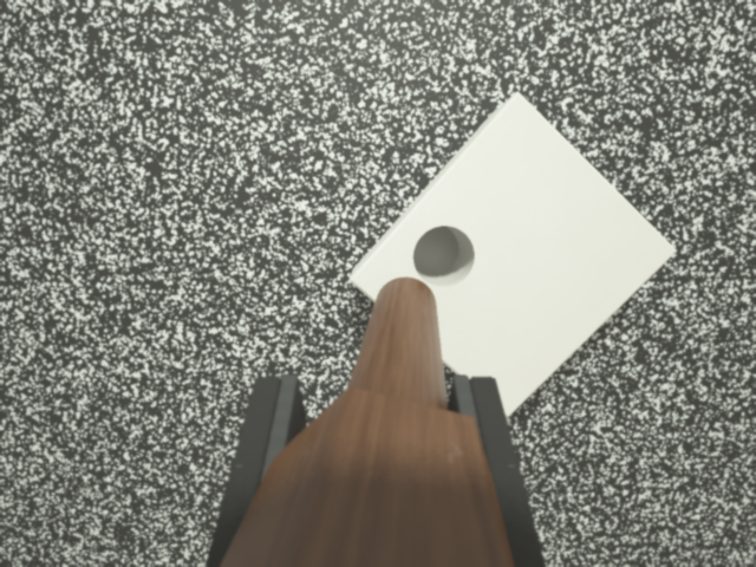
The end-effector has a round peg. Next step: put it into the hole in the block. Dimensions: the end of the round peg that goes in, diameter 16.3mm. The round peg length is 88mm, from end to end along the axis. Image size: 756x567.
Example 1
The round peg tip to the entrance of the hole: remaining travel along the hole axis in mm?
Hard to tell when looking along the axis: roughly 4 to 17 mm. A look from the side would settle it.
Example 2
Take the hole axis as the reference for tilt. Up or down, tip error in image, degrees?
Up 7.0°
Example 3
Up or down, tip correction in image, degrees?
Down 7.0°
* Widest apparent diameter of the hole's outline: 63 px
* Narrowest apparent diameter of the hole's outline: 60 px
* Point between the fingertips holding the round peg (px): [375, 397]
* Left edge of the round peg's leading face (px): [381, 303]
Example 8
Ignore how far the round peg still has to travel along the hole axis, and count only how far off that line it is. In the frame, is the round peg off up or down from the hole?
down
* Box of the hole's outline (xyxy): [413, 225, 474, 287]
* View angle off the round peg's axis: 19.9 degrees
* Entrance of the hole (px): [443, 256]
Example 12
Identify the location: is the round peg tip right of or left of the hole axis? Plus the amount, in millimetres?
Left, 12 mm
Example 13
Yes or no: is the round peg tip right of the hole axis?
No
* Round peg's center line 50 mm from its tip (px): [394, 415]
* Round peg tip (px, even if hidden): [405, 303]
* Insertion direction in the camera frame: [0.00, -0.16, 0.99]
